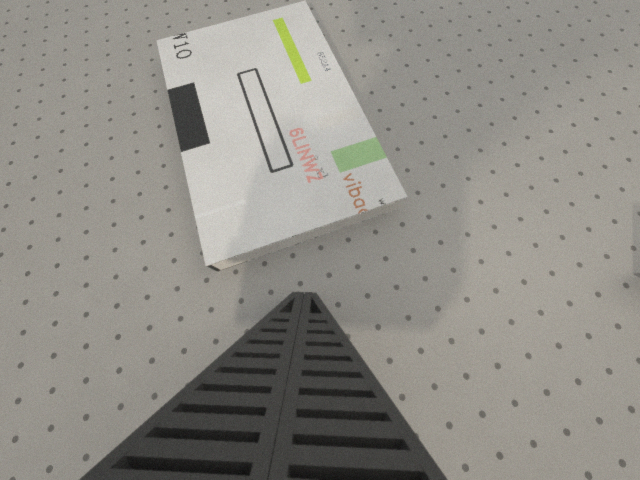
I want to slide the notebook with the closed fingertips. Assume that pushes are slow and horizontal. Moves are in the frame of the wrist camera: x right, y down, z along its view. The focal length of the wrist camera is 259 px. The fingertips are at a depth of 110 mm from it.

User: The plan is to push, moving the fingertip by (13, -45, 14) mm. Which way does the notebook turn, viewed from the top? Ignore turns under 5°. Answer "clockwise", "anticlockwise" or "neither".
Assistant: anticlockwise
